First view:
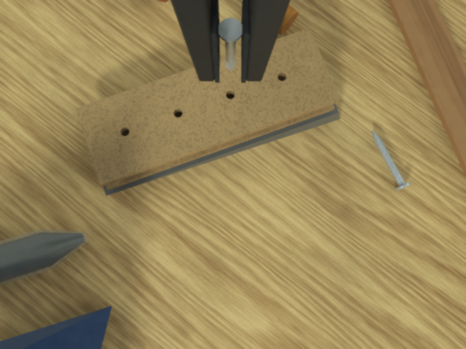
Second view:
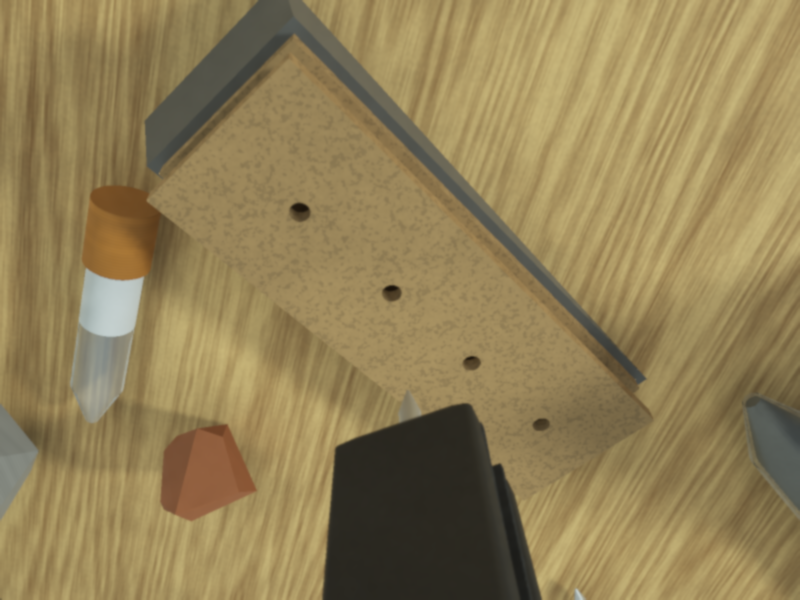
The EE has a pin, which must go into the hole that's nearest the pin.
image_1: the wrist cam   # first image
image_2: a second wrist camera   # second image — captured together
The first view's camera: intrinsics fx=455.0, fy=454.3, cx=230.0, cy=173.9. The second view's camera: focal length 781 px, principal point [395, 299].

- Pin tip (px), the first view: [230, 70]
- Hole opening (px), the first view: [230, 94]
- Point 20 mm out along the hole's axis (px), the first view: [230, 74]
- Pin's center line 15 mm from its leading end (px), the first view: [230, 50]
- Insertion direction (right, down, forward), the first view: [0.00, 0.18, 0.98]
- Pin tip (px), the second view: [407, 391]
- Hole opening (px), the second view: [391, 293]
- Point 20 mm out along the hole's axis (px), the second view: [397, 369]
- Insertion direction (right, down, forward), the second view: [-0.05, -0.56, 0.83]
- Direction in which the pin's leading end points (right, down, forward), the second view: [-0.05, -0.56, 0.83]
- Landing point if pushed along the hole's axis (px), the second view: [398, 290]
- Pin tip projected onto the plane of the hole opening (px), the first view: [230, 97]
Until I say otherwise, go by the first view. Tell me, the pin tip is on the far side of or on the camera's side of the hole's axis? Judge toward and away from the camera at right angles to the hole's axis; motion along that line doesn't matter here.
Camera's side
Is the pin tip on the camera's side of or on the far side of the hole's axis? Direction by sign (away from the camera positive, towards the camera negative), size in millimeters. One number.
-1.2
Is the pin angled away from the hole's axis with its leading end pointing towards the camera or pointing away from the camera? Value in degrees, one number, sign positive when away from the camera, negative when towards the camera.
0
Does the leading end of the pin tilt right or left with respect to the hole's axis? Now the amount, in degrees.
0°
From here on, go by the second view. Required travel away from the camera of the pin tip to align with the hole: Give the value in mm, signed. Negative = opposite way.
+0.4
